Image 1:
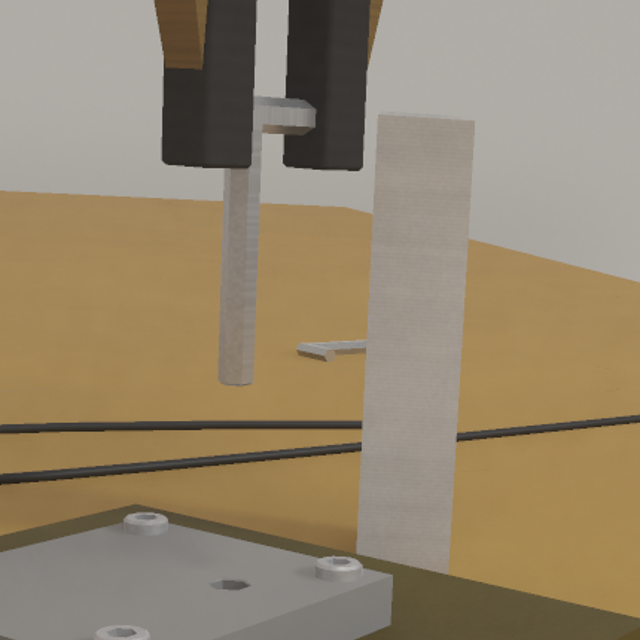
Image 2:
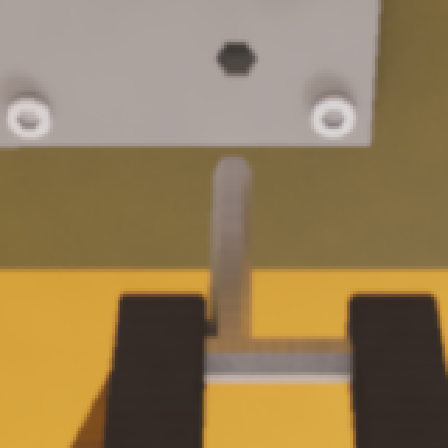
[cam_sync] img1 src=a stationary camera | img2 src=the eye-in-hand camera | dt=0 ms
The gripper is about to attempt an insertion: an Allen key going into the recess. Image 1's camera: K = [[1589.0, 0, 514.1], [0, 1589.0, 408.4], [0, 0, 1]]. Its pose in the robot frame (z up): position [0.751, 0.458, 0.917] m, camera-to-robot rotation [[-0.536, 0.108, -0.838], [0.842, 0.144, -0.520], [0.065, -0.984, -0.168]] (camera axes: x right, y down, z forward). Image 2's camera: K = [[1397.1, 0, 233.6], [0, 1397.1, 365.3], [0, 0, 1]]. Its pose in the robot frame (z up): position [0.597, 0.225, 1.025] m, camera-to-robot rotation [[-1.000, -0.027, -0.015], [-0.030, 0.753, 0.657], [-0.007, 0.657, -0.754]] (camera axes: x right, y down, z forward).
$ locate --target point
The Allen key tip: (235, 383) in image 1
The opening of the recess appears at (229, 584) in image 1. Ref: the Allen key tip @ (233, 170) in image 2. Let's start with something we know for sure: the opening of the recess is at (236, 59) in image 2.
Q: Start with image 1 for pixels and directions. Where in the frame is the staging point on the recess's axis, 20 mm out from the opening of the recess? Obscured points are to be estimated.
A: (234, 438)

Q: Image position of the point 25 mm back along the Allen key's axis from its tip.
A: (241, 191)

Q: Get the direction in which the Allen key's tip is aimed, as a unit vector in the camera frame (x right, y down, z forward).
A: [-0.06, 0.98, 0.17]

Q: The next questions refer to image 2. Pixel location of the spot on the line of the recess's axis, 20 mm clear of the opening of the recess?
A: (235, 138)

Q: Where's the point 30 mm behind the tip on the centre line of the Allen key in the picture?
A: (230, 329)

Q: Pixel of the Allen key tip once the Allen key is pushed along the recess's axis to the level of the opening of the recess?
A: (234, 59)

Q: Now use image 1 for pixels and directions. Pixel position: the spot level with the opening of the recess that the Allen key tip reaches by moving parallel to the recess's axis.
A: (228, 584)
